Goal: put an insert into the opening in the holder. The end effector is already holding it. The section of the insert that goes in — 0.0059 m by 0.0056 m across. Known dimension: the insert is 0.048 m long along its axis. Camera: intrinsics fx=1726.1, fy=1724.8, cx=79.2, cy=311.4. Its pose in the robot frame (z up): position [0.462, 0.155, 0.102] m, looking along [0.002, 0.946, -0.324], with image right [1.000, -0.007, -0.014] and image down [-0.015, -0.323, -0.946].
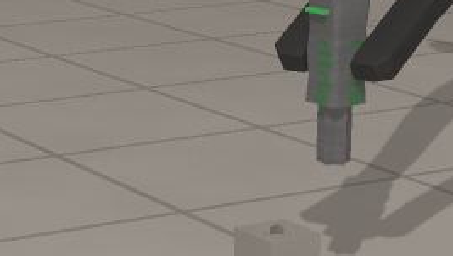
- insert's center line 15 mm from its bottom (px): (336, 76)
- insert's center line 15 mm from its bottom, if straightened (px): (336, 76)
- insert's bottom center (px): (333, 162)
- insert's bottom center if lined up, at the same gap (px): (278, 169)

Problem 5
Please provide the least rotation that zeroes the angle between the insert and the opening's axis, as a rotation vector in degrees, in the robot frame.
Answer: [0, 0, 0]
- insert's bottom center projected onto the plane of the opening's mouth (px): (331, 223)

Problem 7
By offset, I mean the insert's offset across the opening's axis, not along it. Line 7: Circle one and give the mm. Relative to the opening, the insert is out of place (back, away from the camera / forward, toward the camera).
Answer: Back, away from the camera, 5.3 mm

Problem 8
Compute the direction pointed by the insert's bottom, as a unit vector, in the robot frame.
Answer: [0.00, 0.00, -1.00]
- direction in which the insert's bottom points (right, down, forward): [0.01, 0.95, 0.32]

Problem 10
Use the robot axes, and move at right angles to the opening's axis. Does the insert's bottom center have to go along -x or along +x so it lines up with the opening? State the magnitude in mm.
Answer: 9.9 mm -x
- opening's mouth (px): (277, 230)

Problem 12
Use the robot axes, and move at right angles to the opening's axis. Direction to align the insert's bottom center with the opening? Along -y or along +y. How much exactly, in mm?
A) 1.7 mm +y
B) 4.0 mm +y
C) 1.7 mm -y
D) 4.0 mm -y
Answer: D
